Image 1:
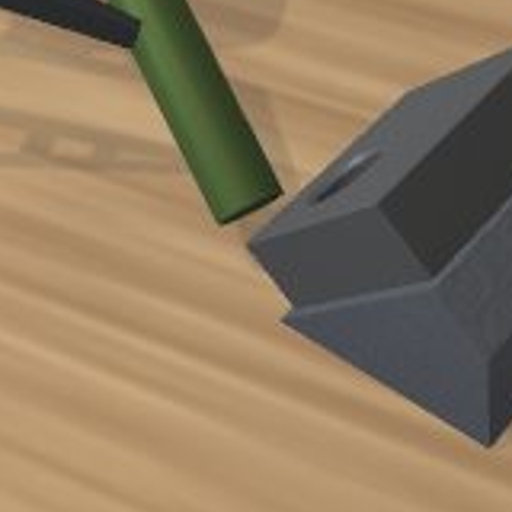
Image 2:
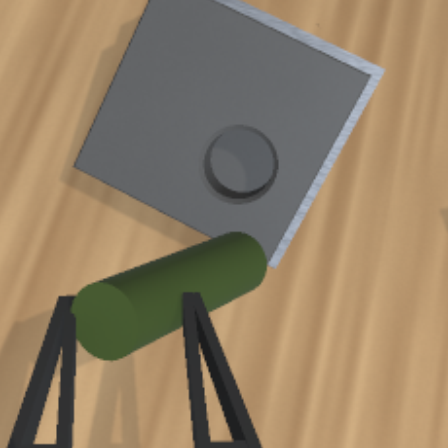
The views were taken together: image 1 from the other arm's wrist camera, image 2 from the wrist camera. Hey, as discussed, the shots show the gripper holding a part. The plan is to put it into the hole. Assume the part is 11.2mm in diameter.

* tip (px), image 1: [251, 209]
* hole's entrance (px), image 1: [346, 174]
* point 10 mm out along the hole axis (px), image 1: [305, 120]
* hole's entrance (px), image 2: [237, 165]
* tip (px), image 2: [237, 262]
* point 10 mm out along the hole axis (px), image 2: [232, 170]
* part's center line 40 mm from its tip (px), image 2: [116, 316]
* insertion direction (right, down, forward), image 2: [0.24, -0.21, 0.95]
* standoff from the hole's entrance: 2.9 mm
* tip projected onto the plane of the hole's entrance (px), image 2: [239, 259]
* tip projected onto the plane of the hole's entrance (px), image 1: [262, 224]
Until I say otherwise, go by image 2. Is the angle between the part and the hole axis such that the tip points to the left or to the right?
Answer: right
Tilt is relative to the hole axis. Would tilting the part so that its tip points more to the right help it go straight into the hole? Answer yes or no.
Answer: no
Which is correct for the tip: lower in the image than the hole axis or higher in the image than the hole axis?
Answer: lower
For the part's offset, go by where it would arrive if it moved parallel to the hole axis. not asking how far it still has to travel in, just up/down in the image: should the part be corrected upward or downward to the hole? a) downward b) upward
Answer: b
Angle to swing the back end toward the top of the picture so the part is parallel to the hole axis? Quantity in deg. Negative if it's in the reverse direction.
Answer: +1.1
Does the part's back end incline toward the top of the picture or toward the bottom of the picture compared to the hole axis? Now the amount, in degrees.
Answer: down, 1.1°
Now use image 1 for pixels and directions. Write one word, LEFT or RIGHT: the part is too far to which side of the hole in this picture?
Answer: LEFT
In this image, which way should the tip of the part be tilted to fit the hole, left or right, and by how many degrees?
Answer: Right, 10.4 degrees
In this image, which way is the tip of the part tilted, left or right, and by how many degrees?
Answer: Left, 10.4 degrees
